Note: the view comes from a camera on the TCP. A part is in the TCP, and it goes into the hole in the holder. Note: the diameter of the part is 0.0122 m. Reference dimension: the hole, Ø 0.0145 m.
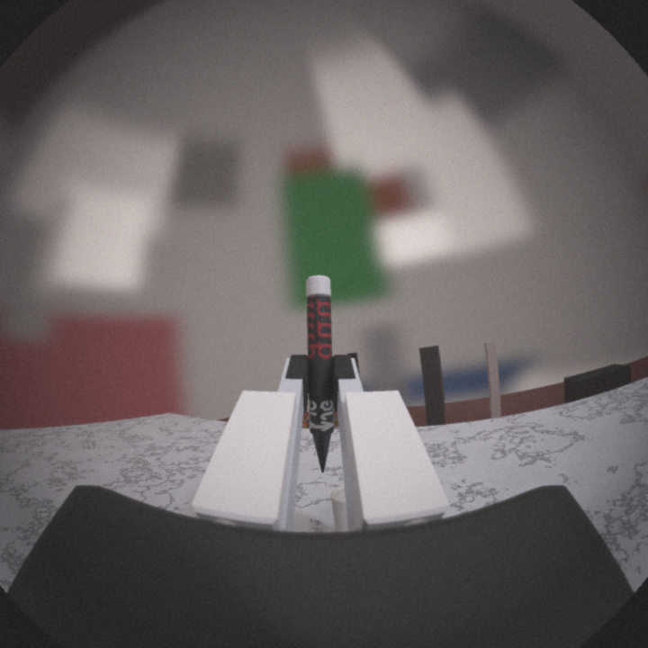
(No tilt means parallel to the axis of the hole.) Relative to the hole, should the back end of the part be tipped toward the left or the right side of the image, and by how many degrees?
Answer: Toward the left side, 6 degrees
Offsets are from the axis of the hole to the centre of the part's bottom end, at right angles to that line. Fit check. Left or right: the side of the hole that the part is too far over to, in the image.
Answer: Left
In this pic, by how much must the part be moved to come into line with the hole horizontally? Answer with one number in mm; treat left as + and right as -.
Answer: -13 mm
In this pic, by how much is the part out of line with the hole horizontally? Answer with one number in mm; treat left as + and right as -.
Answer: +13 mm
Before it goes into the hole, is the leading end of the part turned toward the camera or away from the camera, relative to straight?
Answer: away
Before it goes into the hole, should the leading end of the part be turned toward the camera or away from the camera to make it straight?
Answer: toward
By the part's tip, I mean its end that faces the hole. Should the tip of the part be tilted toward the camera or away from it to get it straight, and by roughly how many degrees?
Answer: Toward the camera, 3°
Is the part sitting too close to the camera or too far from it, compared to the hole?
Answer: Too far
